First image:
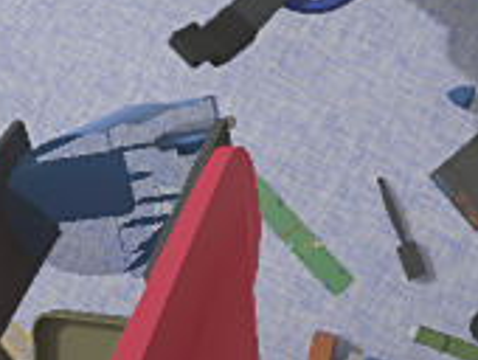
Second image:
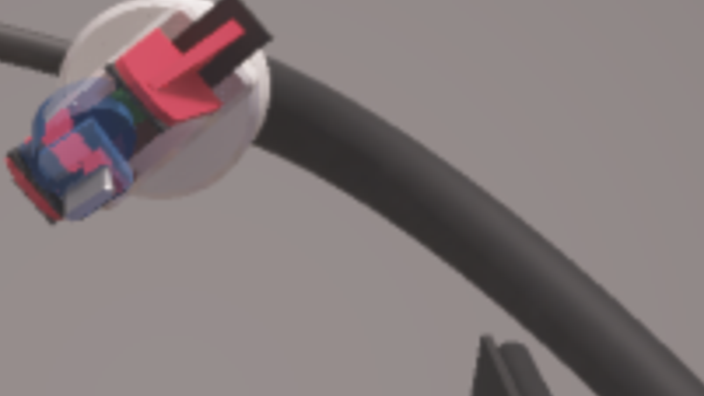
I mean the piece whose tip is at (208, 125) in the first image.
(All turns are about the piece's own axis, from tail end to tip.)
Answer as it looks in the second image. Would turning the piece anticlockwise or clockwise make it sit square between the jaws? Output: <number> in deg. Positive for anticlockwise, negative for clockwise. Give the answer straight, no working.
8
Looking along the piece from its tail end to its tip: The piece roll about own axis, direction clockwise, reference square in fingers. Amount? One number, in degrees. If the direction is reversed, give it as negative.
-8
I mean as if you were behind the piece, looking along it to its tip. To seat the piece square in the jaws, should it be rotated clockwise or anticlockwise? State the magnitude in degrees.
Clockwise, 8°
